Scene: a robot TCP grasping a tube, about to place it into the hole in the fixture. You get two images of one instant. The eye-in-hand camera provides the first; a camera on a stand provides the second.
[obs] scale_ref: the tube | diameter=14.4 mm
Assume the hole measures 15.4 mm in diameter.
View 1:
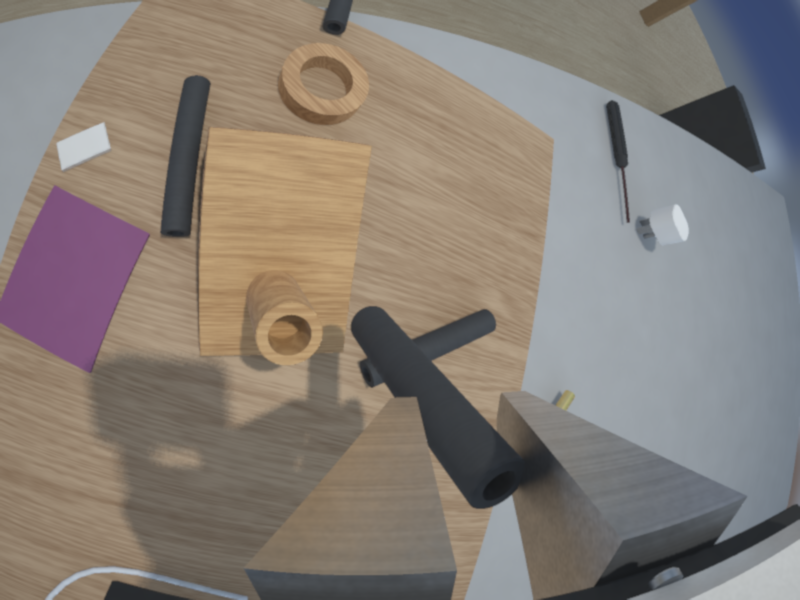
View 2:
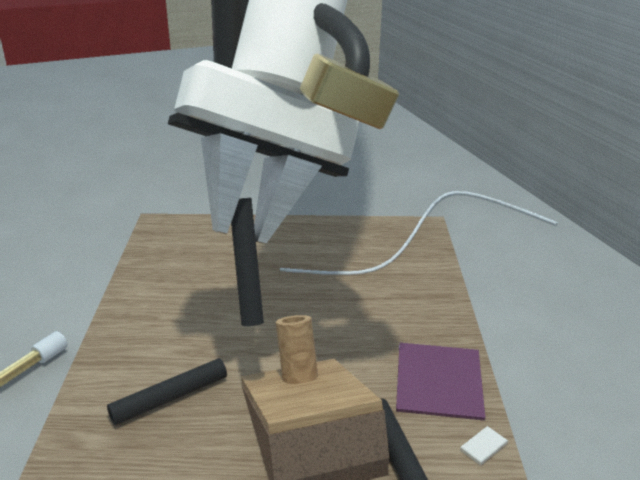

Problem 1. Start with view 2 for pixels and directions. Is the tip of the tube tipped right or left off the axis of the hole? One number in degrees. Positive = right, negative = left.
-1
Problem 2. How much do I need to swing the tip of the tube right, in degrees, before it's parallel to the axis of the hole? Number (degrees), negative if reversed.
1
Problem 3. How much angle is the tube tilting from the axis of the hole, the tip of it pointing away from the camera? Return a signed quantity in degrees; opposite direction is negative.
-2
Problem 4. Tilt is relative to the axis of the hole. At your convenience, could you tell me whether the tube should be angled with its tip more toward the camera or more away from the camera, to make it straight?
Away
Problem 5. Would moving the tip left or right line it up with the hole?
right
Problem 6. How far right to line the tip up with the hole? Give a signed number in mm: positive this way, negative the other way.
26.3
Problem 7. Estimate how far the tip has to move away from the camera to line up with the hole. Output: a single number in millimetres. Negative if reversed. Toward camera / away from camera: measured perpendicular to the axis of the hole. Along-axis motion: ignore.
9.8
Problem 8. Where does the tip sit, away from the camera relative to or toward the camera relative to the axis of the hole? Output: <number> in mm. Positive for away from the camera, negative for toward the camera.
-9.8
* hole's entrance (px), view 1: (289, 335)
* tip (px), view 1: (370, 324)
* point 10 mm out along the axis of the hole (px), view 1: (295, 348)
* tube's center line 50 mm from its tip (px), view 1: (434, 406)
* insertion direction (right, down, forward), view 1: [-0.40, -0.35, 0.85]
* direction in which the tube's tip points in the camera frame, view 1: [-0.37, -0.37, 0.85]
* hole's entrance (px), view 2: (293, 319)
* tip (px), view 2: (252, 323)
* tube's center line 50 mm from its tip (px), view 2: (244, 245)
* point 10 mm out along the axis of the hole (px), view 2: (291, 304)
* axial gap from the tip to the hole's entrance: 3.1 mm
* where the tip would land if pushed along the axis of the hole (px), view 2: (253, 328)
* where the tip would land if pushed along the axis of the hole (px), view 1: (366, 321)
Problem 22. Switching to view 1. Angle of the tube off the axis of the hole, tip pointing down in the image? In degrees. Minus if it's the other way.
-1
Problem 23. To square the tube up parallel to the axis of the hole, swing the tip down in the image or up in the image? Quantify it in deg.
down, 1°
